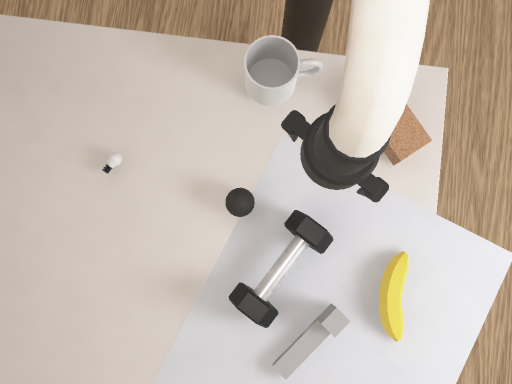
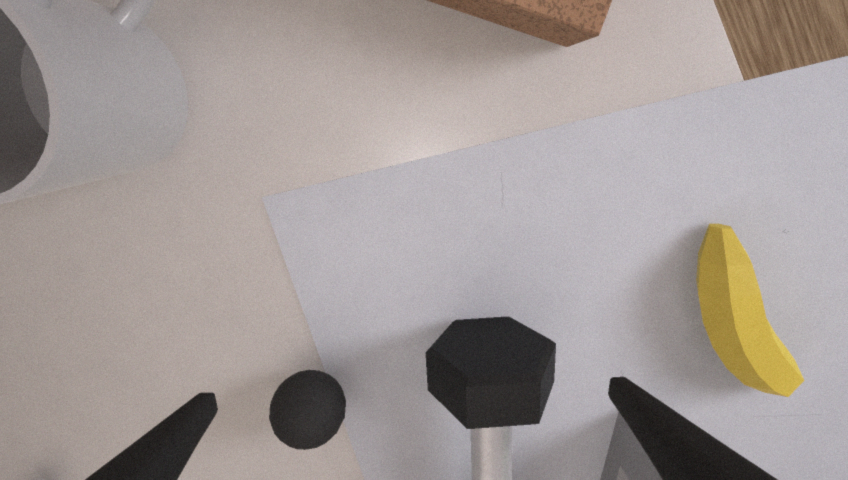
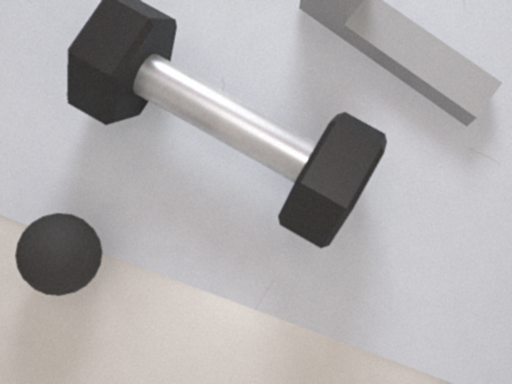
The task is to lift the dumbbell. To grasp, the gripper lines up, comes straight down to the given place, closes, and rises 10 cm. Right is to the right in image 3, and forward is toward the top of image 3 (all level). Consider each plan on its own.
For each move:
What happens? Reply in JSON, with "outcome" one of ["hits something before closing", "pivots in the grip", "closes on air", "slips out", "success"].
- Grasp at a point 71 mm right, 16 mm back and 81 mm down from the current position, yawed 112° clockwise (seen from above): {"outcome": "slips out"}
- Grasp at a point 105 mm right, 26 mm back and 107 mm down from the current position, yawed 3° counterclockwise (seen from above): {"outcome": "pivots in the grip"}
